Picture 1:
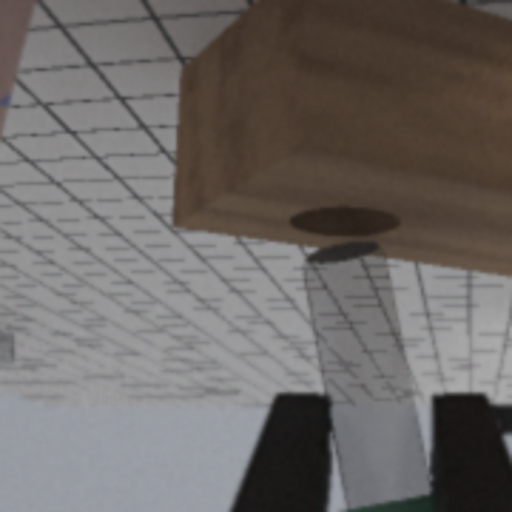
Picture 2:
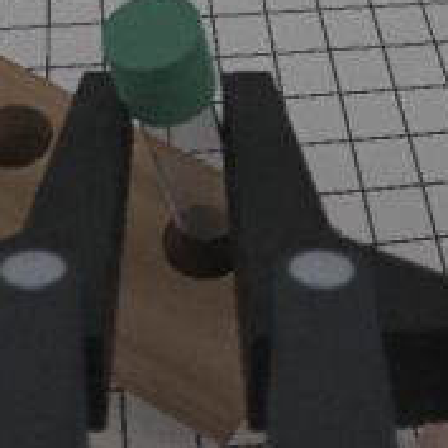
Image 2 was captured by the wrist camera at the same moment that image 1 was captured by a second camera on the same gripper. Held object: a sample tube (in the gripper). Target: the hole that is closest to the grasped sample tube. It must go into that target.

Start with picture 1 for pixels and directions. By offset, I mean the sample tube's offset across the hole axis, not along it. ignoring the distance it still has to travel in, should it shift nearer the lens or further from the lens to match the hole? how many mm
nearer the lens, 3 mm
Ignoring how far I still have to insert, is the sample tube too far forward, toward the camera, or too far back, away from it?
It's too far back.
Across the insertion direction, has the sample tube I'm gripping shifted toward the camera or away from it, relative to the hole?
It has shifted away from the camera.
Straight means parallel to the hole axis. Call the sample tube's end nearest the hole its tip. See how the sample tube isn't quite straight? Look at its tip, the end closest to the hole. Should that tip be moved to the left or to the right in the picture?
Right
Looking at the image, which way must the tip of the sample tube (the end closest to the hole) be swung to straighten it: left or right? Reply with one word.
right
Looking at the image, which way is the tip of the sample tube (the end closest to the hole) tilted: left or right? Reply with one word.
left
